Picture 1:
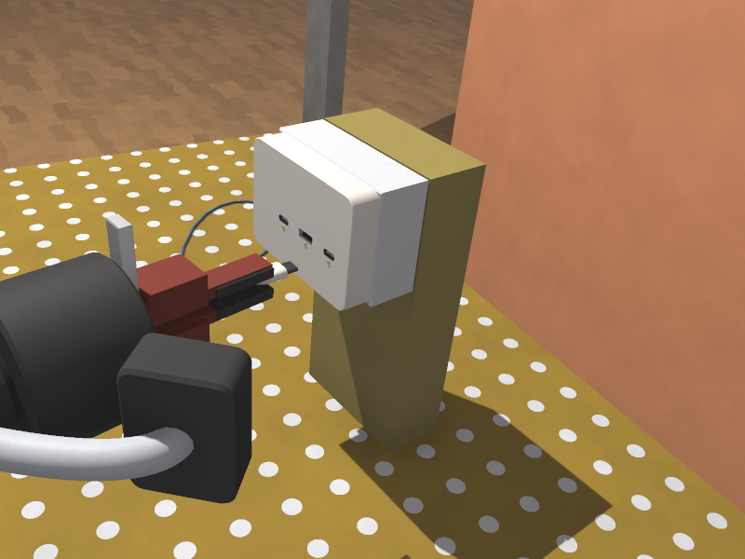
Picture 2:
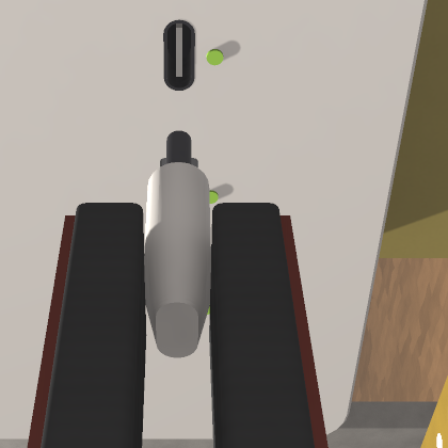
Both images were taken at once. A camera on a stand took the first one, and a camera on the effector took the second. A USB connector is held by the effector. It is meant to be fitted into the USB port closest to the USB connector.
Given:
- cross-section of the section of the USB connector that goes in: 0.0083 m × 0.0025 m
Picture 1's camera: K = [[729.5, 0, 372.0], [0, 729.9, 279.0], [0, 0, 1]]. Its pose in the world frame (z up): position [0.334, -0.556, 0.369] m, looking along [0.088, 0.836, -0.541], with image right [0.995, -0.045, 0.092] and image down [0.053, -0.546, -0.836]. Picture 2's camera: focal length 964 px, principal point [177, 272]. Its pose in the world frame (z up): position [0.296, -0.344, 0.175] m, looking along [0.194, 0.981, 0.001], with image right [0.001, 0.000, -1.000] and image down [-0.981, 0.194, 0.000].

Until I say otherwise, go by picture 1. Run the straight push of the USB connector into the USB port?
Yes. It's lined up and straight, so guide it straight in.
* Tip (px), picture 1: [293, 265]
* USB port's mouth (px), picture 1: [328, 254]
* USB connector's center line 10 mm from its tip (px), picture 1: [276, 271]
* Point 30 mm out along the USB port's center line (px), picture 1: [279, 270]
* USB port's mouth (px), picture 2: [179, 56]
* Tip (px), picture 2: [179, 162]
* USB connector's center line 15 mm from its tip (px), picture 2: [177, 259]
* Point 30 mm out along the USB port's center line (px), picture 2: [179, 215]
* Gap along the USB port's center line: 21 mm
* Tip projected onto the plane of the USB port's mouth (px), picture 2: [178, 56]
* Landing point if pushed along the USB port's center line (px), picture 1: [328, 254]
